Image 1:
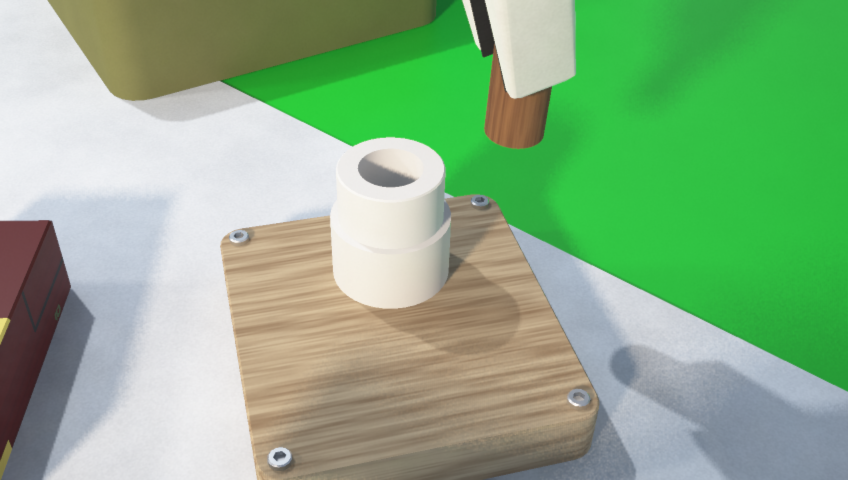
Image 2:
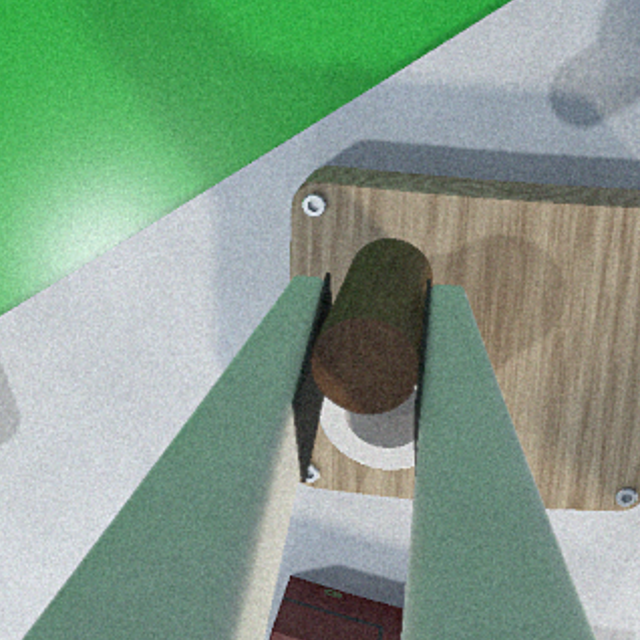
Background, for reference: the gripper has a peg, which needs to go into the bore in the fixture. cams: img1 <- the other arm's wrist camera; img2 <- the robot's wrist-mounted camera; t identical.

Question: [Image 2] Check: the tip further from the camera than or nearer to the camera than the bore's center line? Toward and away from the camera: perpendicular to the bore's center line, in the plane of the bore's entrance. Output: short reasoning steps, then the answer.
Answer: Image 2: tip at (390, 277), bore at (385, 413)
Image 1: tip at (514, 131), bore at (390, 167)
Let g be the gap along the axis, d the offset away from image 2's camera, and s the offset to the right in image 2
s ≈ -6.1 mm
In image 2 it looks -24.1 mm out along the axis: 0.5 g + 0.87 d + 0.03 s = -24.1
In image 1 it looks 9.2 mm out along the axis: 0.81 g - 0.01 d - 0.59 s = 9.2
Solving: g = 6.5 mm, d = -31.2 mm
Final answer: Nearer
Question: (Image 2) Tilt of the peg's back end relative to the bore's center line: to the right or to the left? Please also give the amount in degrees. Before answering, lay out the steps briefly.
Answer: Tip at (390, 277)
30 mm back along its center line: (372, 340)
If it were straight, that would be at (367, 345)
The difference has a component of 3.7 px to the right
At about 6.7 px/mm, that's 3.7 / 6.7 = 0.6 mm
Its back end leans asin(0.6 / 30) = 1° that way, so its tip points to the left
Final answer: Right, 1°
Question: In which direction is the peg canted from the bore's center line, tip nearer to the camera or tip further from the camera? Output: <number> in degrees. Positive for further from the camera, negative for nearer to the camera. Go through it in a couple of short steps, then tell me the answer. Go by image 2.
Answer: Tip at (390, 277)
30 mm back along its center line: (372, 340)
If it were straight, that would be at (367, 345)
The difference has a component of 6.6 px nearer to the camera
At about 5.87 px/mm, that's 6.6 / 5.87 = 1.1 mm
Its back end leans asin(1.1 / 30) = 2° that way, so its tip points further from the camera
Final answer: 2
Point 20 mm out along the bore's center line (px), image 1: (390, 98)
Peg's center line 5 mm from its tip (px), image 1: (516, 114)
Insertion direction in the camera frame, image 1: [-0.03, 0.77, 0.64]
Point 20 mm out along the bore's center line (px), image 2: (371, 464)
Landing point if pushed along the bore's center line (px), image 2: (394, 266)
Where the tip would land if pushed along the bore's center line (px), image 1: (512, 152)
